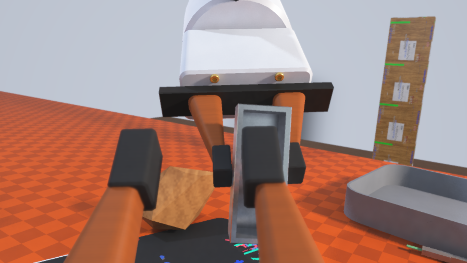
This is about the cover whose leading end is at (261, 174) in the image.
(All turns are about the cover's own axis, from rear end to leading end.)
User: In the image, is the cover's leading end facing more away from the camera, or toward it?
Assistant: toward
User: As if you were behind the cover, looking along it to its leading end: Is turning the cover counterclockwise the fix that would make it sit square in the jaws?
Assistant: no
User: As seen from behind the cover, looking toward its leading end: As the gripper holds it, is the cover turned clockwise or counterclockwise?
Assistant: counterclockwise
